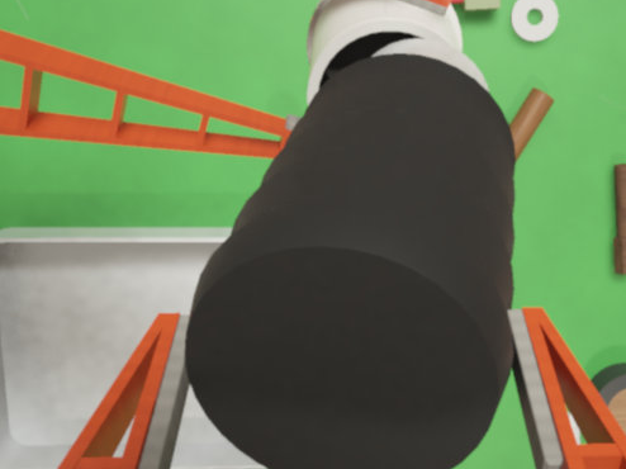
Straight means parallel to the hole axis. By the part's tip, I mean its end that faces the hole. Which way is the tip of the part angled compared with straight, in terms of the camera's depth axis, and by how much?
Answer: Away from the camera, 6.1°
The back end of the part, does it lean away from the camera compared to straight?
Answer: No
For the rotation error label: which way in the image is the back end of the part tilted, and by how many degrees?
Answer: Left, 9.8°
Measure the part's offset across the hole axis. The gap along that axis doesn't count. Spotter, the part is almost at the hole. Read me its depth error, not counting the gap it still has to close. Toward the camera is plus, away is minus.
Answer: -1 mm
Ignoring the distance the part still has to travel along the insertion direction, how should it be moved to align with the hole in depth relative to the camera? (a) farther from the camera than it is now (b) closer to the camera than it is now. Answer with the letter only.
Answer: b
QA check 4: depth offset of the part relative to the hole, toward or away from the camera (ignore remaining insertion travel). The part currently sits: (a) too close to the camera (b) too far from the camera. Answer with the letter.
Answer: b
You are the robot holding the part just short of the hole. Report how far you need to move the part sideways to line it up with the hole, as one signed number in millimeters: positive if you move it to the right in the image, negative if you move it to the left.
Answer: -7 mm
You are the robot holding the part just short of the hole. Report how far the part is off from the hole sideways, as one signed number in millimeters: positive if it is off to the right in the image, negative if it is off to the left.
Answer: +7 mm
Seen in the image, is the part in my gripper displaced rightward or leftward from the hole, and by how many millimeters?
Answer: Rightward, 7 mm
